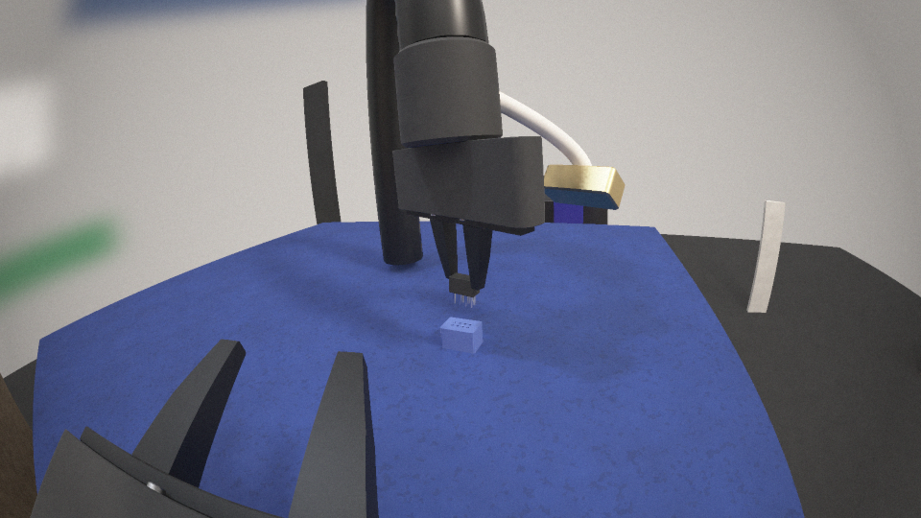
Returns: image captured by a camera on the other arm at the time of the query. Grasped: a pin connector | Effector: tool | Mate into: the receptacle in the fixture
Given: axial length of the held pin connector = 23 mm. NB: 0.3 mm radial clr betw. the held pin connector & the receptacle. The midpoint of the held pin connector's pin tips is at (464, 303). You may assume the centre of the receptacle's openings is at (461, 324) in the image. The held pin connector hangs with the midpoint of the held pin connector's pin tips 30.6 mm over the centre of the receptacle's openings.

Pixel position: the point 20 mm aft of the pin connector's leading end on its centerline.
(464, 280)
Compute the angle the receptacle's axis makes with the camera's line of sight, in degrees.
62°
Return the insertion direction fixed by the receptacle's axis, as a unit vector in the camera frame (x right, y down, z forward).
[0.07, 0.95, 0.30]
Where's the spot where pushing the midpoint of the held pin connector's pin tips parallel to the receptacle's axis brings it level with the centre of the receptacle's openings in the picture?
(466, 337)
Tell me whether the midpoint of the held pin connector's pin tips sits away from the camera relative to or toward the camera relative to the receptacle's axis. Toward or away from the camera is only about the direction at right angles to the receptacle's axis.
toward
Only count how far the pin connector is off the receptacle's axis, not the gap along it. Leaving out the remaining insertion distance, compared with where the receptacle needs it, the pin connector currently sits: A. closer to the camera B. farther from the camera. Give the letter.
A
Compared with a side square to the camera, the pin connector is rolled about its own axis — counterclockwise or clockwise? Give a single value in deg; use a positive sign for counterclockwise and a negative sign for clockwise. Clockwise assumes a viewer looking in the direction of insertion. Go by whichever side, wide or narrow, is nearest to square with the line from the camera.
-28
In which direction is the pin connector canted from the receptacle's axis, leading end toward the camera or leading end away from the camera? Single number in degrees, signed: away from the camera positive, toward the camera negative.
0
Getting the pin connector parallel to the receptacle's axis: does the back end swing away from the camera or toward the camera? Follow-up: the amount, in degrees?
0°
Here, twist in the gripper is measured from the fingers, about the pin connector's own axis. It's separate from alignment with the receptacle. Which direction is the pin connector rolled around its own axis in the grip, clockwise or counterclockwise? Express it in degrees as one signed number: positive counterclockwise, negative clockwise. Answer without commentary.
21
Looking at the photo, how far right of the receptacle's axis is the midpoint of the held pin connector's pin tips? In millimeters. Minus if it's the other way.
3.9
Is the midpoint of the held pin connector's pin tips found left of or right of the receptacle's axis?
right
